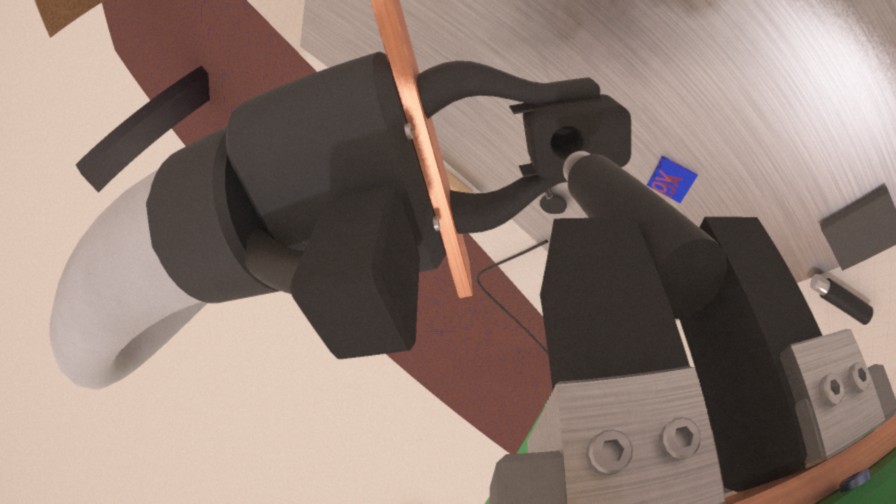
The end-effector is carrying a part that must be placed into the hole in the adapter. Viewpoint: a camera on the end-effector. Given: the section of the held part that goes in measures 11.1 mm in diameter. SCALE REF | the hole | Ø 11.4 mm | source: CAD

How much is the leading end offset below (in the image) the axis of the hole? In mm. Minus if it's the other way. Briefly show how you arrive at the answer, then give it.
Leading end at (580, 168), hole at (567, 143)
Gap along the axis ≈ 12.1 mm
Pushed straight in, it lands at (570, 152)
Its miss has a component of 9.5 px down in the image
Scale that way ≈ 2.82 px/mm
Offset = 9.5 / 2.82 = 3.4 mm
Answer: 3.4

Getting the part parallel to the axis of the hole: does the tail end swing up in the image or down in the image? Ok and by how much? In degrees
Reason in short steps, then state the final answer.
Leading end at (580, 168)
50 mm back along its center line: (655, 242)
If it were straight, that would be at (643, 281)
The difference has a component of 38.9 px up in the image
At about 4.36 px/mm, that's 38.9 / 4.36 = 8.9 mm
Its tail end leans asin(8.9 / 50) = 10° that way, so its leading end points down in the image
Answer: Down, 10°

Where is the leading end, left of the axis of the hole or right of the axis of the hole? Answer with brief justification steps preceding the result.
Leading end at (580, 168), hole at (567, 143)
Gap along the axis ≈ 12.1 mm
Pushed straight in, it lands at (570, 152)
Its miss has a component of 3.9 px right
Scale that way ≈ 2.88 px/mm
Offset = 3.9 / 2.88 = 1.4 mm
Answer: Right

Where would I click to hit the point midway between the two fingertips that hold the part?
(650, 249)

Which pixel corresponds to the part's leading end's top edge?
(582, 151)

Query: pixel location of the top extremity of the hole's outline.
(570, 126)

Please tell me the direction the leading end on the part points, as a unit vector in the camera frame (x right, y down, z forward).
[0.03, -0.47, 0.88]

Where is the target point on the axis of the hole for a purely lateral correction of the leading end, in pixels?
(577, 158)
